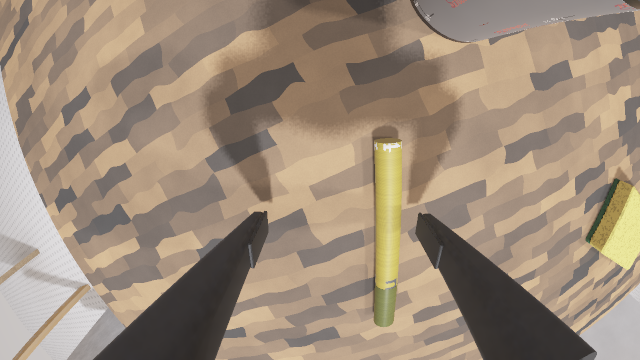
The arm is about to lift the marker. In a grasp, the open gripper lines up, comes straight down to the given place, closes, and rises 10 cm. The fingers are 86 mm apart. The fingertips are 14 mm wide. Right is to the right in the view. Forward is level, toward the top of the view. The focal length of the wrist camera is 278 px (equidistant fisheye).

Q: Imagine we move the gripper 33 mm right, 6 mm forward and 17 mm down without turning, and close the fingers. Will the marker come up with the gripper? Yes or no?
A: Yes

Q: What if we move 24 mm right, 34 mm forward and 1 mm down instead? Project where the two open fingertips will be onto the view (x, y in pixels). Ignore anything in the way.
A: (309, 163) and (461, 167)

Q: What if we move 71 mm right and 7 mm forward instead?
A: (394, 210) and (515, 208)

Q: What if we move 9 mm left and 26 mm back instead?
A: (256, 258) and (395, 260)
